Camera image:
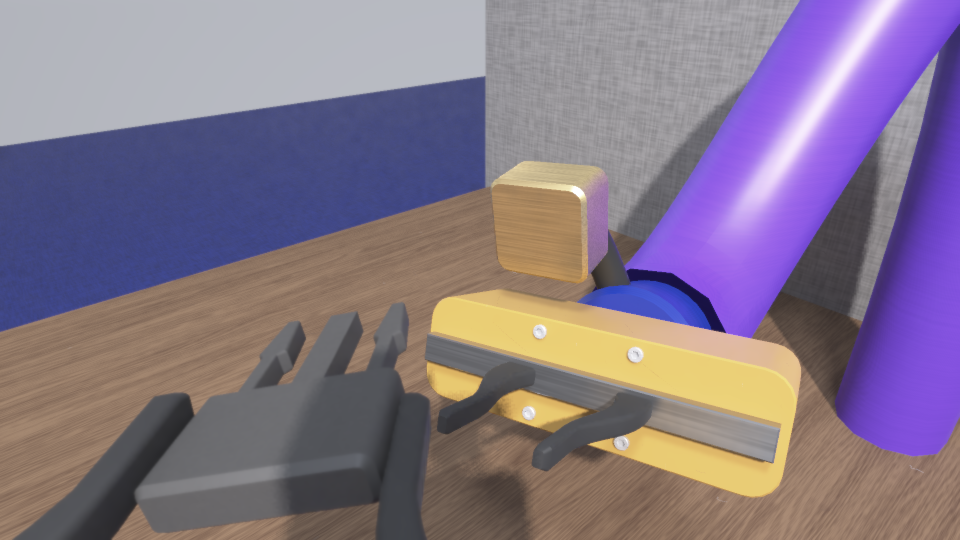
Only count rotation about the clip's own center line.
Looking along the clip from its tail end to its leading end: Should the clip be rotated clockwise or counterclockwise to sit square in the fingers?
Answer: Clockwise
